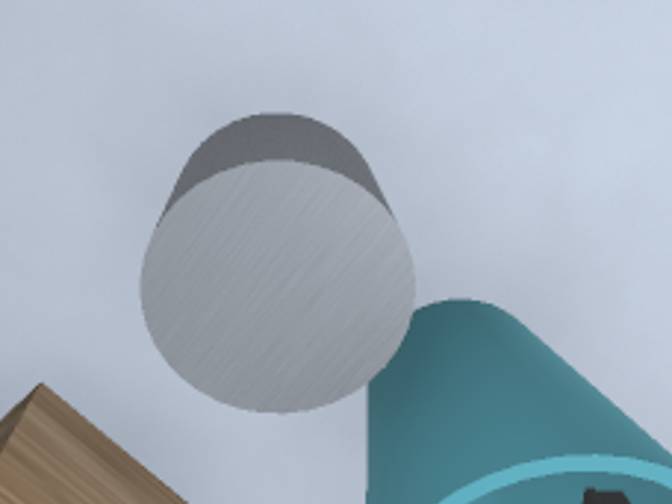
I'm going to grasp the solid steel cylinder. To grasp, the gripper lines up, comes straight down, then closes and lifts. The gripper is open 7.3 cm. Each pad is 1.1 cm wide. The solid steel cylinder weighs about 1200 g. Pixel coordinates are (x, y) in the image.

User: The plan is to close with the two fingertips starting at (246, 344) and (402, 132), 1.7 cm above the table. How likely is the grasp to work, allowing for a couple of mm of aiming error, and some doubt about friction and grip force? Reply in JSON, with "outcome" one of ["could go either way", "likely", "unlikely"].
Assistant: {"outcome": "could go either way"}
